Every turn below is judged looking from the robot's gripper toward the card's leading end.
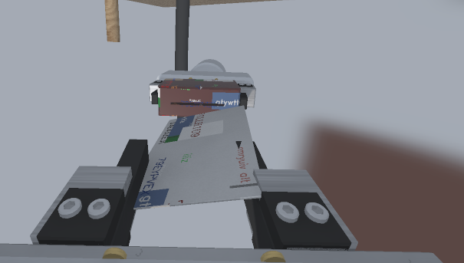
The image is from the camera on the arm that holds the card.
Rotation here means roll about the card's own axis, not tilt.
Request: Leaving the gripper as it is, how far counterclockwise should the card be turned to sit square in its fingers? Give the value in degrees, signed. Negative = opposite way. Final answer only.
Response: -16
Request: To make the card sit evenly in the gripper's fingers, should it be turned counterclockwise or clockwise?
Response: clockwise
